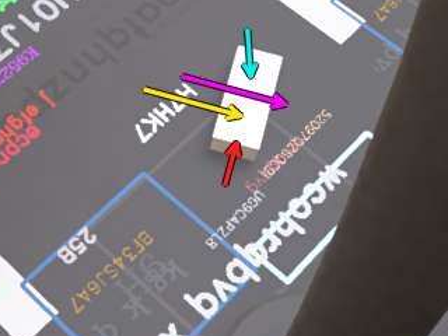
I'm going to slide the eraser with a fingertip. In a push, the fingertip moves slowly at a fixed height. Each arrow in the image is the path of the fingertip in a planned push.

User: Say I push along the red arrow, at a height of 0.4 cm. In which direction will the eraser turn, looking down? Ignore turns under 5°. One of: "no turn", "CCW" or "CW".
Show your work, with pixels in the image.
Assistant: The push goes from (225, 184) to (236, 143).
In the image, it goes mostly up.
The center of mass is at (246, 102).
The push's line passes through the center of mass.
Pushing up, through the center of mass, slides it with almost no turn.
Answer: no turn
